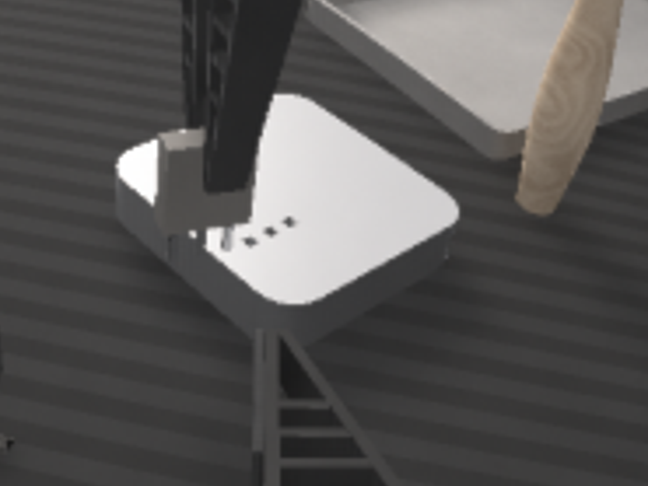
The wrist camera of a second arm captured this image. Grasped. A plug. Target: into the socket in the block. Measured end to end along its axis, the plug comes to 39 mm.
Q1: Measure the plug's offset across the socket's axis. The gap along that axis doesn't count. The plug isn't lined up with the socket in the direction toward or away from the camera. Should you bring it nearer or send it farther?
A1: Farther

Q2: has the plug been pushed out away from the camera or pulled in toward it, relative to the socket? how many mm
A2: pulled in toward the camera, 20 mm

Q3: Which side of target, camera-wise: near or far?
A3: Near.

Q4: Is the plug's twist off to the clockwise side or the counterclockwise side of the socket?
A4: clockwise

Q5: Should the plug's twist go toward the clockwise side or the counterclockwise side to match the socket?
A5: counterclockwise

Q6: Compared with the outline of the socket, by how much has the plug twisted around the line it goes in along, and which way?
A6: Clockwise, 21°.

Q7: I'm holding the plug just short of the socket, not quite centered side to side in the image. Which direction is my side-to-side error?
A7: Leftward.
